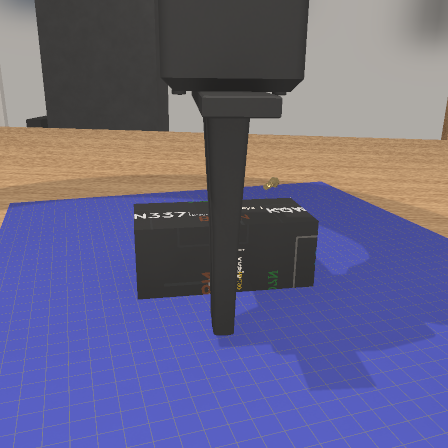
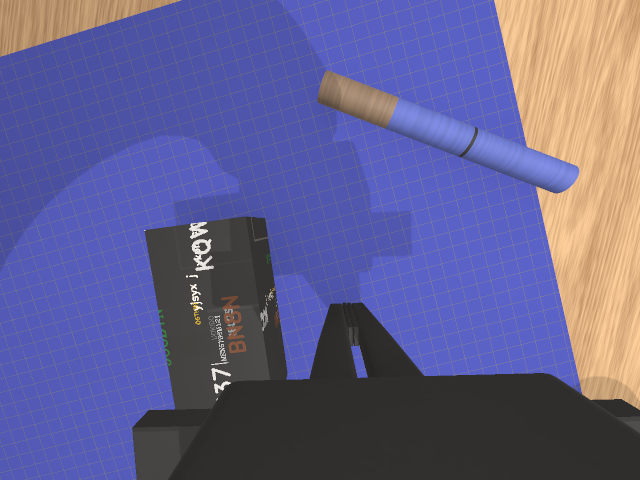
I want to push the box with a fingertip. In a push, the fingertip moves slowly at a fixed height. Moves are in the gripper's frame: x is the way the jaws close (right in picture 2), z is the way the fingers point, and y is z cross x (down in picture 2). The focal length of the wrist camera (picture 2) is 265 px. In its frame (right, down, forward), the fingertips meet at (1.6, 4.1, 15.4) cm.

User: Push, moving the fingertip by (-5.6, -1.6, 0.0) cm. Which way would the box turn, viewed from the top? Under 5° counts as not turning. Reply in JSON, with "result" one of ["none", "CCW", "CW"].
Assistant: {"result": "CCW"}

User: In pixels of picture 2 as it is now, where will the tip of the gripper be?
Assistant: (250, 286)

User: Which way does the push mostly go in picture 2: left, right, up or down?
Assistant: left
